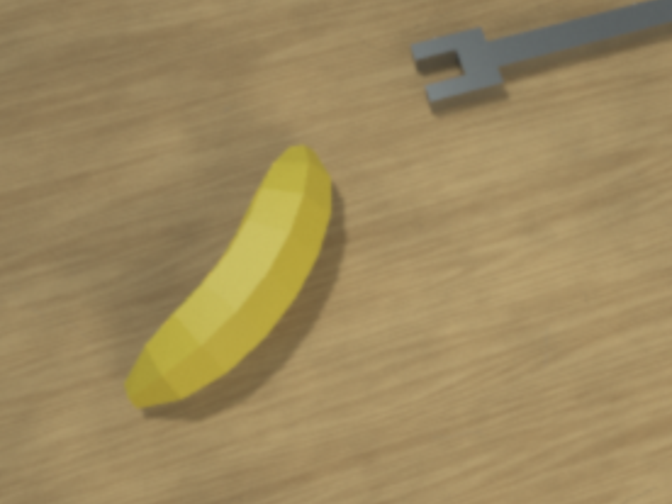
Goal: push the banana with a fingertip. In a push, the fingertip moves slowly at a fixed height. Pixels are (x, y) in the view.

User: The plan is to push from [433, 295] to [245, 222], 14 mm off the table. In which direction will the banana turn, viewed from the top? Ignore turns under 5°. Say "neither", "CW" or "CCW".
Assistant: CCW
